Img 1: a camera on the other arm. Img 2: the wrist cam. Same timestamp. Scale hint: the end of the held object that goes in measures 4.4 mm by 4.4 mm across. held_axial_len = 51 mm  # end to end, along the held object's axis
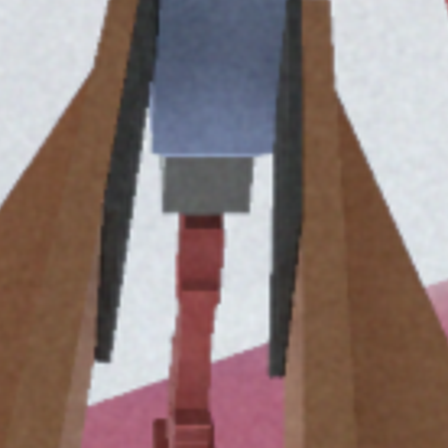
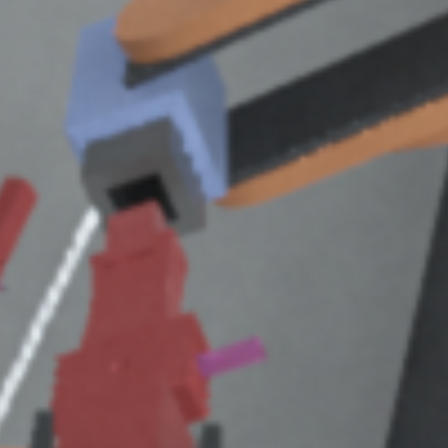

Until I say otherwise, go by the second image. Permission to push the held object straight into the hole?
Yes. It's lined up and straight, so push it straight in.
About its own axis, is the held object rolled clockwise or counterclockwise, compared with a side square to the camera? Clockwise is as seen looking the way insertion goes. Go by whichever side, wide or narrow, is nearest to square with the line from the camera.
counterclockwise
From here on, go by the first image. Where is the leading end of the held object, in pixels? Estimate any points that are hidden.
(202, 216)
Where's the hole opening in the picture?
(203, 184)
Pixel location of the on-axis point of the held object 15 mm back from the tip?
(193, 337)
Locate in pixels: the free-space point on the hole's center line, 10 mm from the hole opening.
(197, 267)
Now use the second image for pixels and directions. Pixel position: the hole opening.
(142, 204)
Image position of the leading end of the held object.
(141, 226)
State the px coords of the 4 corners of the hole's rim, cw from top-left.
(105, 189), (158, 171), (179, 219), (126, 236)
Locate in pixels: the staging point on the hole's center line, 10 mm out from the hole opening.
(138, 260)
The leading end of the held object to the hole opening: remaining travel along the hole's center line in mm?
4 mm
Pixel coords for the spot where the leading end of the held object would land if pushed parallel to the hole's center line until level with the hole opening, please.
(143, 205)
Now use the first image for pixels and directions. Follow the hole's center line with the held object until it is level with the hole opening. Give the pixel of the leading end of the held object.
(205, 184)
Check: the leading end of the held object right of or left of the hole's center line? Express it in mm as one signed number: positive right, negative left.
0
